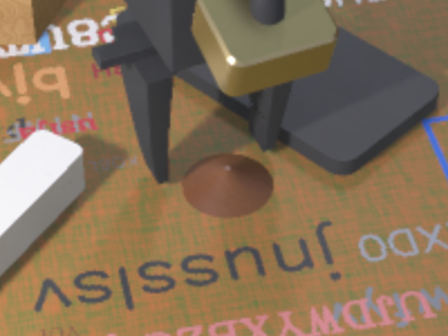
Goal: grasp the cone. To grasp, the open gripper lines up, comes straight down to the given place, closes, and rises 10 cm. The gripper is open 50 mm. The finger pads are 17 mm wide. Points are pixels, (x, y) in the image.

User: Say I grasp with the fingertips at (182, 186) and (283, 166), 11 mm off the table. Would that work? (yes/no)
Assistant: no
